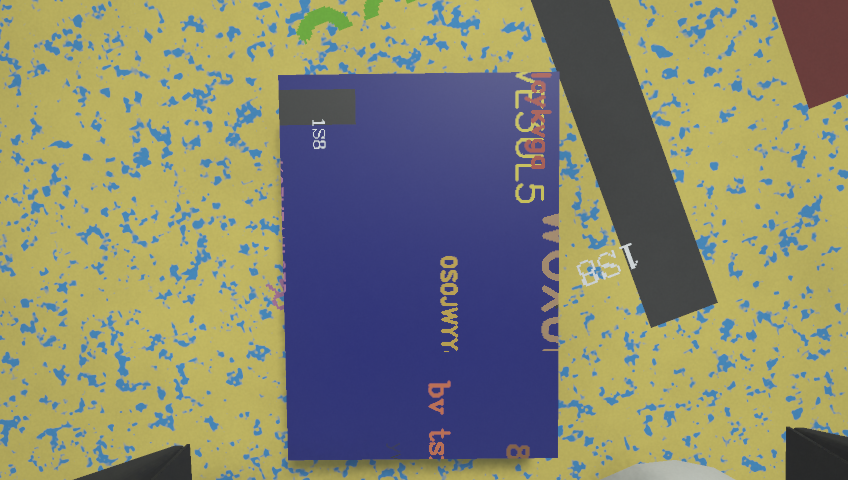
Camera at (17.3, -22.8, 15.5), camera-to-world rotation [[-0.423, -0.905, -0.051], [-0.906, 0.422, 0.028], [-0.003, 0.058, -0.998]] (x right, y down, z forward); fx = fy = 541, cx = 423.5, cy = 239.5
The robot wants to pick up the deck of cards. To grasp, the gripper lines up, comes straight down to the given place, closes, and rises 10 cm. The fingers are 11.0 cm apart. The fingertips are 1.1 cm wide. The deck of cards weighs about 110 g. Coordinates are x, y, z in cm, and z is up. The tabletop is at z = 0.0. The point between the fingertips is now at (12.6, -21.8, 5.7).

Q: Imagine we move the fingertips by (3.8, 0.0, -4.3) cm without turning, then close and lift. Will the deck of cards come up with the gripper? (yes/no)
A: yes

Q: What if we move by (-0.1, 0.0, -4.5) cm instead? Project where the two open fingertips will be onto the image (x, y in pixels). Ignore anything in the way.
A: (265, 392) and (674, 380)

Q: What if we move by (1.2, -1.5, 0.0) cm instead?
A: (235, 379) and (835, 361)

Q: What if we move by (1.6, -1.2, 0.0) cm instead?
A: (210, 369) and (811, 351)

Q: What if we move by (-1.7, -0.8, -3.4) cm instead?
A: (309, 450) and (749, 437)

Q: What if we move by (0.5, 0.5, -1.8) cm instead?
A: (198, 422) and (702, 407)
